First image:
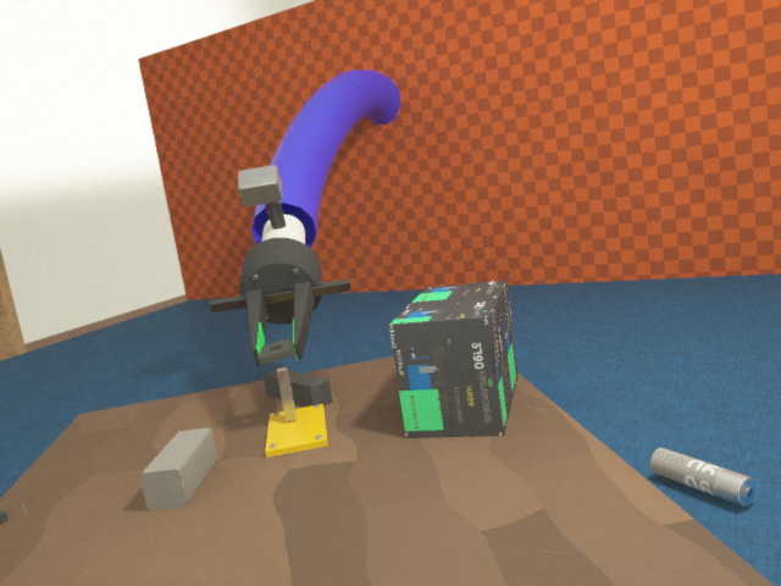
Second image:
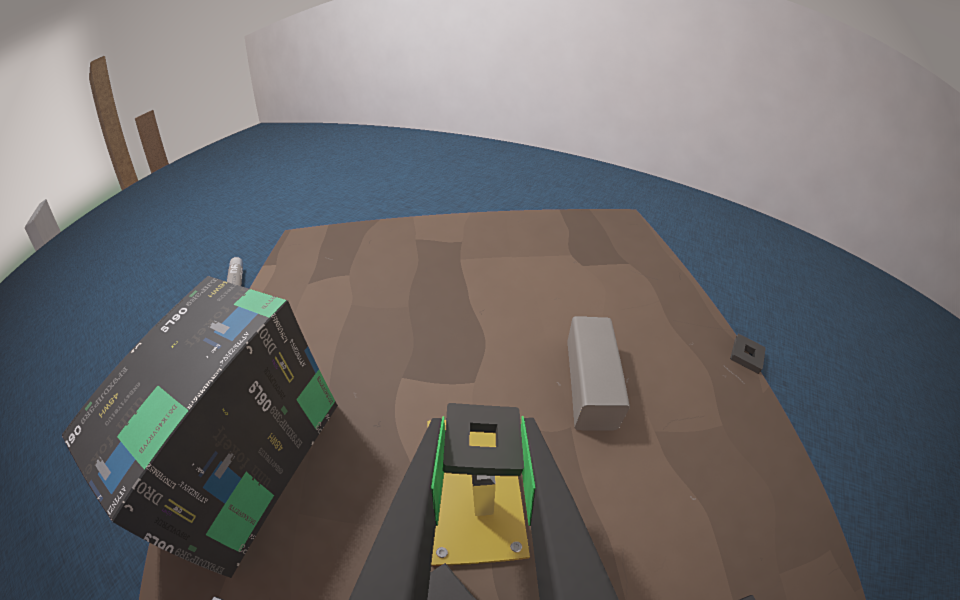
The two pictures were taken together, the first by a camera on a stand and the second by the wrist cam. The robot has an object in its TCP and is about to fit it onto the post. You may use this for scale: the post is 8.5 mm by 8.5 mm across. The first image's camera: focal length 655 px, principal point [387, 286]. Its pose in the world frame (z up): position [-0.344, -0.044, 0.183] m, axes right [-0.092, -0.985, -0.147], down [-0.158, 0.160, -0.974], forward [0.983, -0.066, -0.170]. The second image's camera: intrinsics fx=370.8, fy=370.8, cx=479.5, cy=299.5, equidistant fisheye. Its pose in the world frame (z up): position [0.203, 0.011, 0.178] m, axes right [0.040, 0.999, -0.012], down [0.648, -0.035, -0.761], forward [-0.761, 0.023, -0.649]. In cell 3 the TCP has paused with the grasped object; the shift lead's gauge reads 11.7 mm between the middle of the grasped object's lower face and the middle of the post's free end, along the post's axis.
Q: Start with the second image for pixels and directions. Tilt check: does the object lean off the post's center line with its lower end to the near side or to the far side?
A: Near side
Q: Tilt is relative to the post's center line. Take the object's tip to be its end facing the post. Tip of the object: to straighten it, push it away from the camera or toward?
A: Away
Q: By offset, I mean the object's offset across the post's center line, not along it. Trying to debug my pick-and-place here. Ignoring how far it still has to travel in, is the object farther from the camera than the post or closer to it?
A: Farther
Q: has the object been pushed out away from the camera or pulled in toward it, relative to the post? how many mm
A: pushed out away from the camera, 6.5 mm
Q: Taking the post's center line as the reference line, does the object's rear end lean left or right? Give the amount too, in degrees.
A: Right, 7°
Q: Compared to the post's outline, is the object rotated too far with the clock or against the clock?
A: with
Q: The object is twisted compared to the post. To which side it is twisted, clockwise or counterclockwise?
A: Clockwise
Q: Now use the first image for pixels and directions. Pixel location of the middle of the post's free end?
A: [281, 367]
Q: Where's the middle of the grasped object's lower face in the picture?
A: [278, 354]
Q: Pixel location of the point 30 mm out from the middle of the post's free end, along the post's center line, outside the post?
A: [274, 329]
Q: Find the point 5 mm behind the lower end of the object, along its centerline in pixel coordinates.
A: [276, 348]
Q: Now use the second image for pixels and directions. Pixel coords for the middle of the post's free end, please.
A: [483, 473]
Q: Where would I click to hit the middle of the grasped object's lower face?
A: [482, 443]
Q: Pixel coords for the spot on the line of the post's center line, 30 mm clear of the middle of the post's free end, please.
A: [482, 435]
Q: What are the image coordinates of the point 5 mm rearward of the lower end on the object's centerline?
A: [483, 435]
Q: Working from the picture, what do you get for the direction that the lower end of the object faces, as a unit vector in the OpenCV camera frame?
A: [-0.11, 0.82, 0.57]
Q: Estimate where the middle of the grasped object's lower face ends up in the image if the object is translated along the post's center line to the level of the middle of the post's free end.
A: [482, 457]
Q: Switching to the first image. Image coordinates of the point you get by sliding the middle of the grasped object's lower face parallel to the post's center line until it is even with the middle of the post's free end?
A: [281, 369]
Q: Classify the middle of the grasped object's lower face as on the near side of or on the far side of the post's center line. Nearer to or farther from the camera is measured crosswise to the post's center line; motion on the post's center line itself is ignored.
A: Near side
